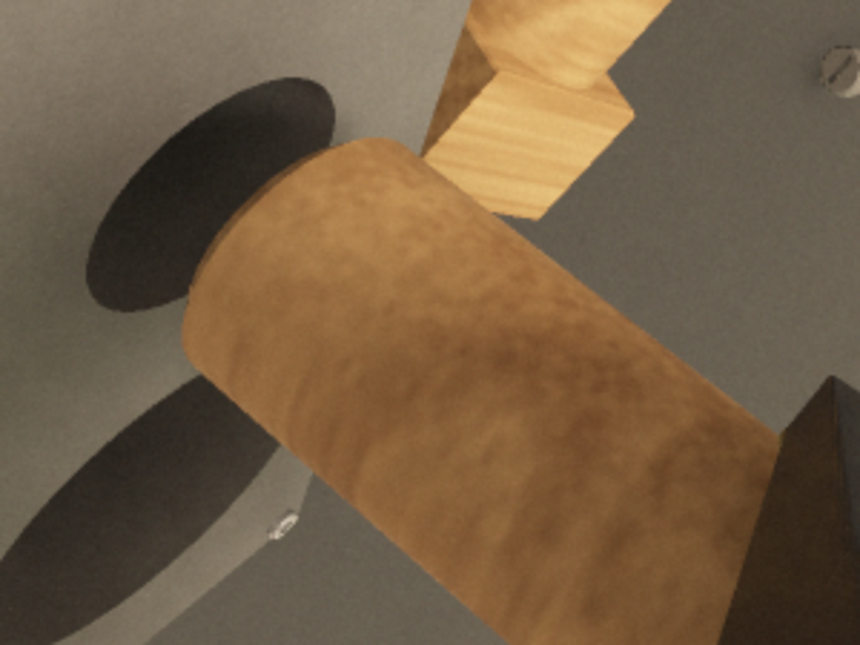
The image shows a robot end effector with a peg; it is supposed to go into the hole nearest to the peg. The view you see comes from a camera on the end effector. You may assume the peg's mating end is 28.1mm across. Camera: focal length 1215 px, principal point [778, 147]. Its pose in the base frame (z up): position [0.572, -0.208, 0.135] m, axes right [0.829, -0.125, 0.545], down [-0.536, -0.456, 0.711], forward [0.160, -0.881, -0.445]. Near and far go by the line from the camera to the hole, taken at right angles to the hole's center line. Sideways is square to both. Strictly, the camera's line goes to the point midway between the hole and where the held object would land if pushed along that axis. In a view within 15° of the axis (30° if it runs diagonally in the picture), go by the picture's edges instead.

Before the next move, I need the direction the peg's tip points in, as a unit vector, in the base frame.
[-0.32, 0.15, -0.93]
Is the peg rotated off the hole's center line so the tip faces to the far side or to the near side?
far side
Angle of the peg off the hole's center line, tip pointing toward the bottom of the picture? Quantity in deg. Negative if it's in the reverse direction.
1
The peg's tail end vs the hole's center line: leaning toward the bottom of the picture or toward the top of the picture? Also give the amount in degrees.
up, 1°
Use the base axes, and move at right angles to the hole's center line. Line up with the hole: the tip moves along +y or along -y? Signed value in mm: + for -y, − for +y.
0
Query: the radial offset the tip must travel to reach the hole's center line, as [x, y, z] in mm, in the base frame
[-1.0, -0.3, 0.2]
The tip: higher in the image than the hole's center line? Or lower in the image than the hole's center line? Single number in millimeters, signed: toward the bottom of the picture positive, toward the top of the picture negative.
-1
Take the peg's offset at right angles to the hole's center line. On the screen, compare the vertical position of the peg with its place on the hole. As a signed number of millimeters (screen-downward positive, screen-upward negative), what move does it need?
+1 mm
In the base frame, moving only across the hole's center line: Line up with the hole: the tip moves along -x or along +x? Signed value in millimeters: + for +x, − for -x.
-1
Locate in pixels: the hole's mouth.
[220, 195]
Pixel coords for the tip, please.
[294, 244]
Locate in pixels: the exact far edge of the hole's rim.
[268, 235]
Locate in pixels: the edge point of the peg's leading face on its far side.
[335, 279]
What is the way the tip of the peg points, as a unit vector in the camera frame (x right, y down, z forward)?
[-0.79, -0.56, 0.23]
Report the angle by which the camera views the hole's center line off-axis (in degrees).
63°
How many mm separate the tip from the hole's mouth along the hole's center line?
9 mm
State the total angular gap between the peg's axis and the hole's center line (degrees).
5°
